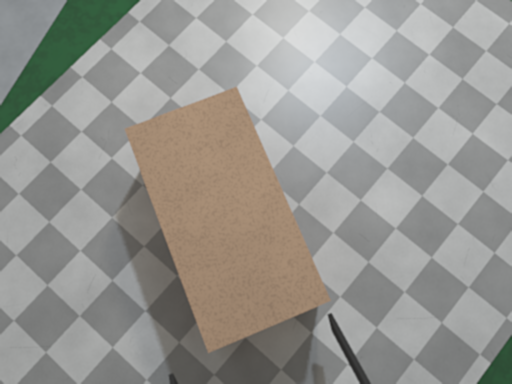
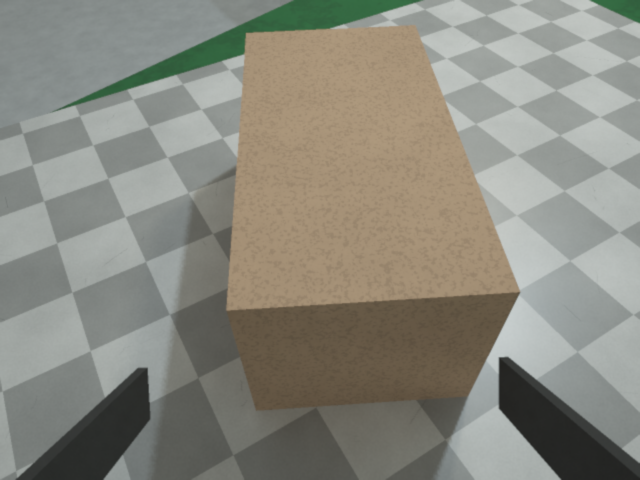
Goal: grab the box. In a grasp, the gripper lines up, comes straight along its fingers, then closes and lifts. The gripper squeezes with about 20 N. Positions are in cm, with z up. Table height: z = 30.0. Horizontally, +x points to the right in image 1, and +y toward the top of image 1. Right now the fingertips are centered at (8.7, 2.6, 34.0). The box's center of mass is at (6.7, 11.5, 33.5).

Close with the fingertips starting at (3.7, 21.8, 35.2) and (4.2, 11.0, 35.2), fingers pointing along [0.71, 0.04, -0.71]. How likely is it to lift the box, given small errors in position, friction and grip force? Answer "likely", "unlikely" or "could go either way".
unlikely
